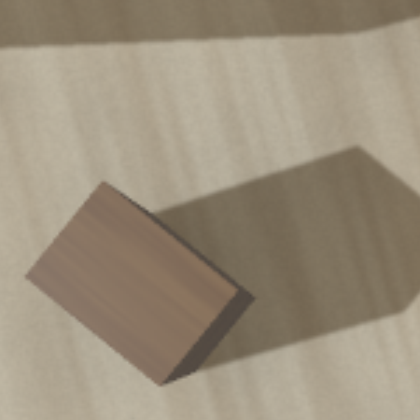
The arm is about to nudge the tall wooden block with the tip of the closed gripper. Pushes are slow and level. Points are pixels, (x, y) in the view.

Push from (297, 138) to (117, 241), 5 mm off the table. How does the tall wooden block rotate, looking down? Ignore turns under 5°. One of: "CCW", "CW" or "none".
CCW
